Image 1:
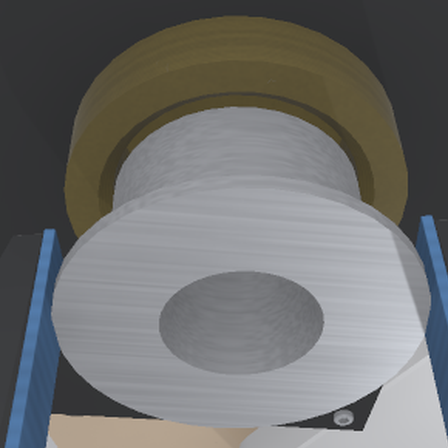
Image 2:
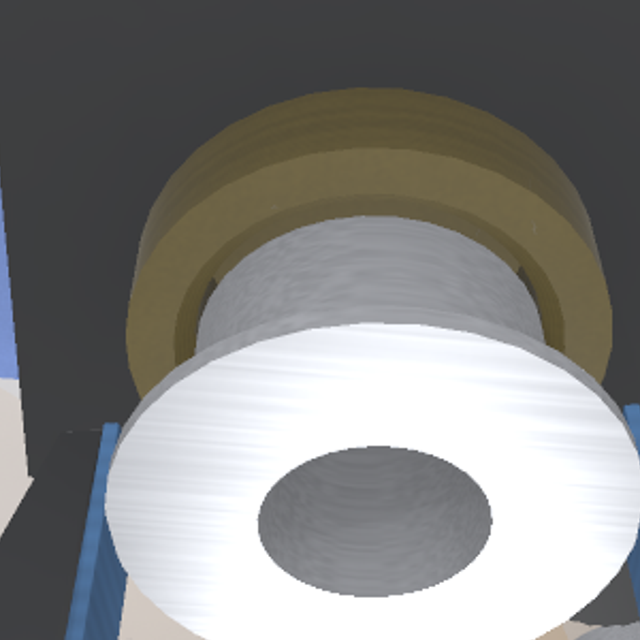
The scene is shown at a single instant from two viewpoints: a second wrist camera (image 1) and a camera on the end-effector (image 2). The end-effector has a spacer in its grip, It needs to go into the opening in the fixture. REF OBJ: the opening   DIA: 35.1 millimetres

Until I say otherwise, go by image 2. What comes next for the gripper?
It's lined up and straight, so guide it straight in.
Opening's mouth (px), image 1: [236, 204]
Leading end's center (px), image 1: [236, 205]
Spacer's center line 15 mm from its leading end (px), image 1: [239, 284]
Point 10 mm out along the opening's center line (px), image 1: [238, 255]
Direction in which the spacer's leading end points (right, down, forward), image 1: [-0.02, -0.72, 0.70]
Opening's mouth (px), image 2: [369, 357]
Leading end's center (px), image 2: [369, 358]
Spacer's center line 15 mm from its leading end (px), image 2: [373, 468]
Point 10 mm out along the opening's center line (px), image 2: [372, 428]
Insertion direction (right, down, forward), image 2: [-0.01, -0.72, 0.70]
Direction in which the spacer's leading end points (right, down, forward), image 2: [-0.01, -0.72, 0.70]
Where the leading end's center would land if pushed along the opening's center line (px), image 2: [369, 357]
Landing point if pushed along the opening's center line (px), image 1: [236, 204]
